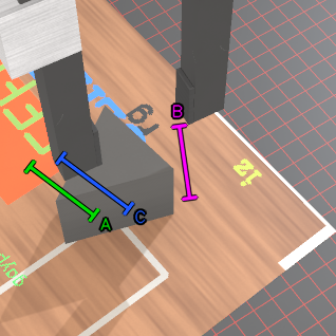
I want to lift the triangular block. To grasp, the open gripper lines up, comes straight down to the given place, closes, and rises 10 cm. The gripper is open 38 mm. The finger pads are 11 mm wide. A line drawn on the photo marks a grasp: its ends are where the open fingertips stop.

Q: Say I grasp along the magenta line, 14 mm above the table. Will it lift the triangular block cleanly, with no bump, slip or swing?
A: No
